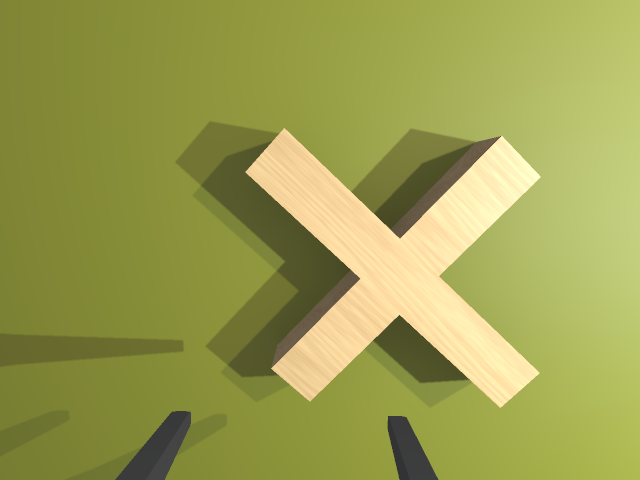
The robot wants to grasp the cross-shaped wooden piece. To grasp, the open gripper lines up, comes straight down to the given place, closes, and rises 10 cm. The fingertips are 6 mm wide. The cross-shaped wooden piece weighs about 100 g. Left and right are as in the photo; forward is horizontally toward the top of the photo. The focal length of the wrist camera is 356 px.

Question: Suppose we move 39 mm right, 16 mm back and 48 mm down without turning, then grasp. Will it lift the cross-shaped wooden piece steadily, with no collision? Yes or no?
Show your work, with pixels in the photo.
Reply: Open fingertips: [305, 381] and [446, 384]
Their height above the table: 15 mm
Way in: a finger hits the cross-shaped wooden piece at [294, 388].
Answer: No

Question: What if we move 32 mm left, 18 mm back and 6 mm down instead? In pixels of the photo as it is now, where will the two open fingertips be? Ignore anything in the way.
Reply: [115, 450] and [299, 454]

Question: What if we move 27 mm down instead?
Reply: [213, 376] and [376, 379]

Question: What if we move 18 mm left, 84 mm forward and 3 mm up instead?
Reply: [111, 175] and [339, 181]

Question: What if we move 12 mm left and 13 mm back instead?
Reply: [161, 448] and [354, 453]

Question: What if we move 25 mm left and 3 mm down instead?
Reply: [125, 411] and [317, 415]

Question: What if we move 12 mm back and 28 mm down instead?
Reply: [215, 398] and [374, 401]
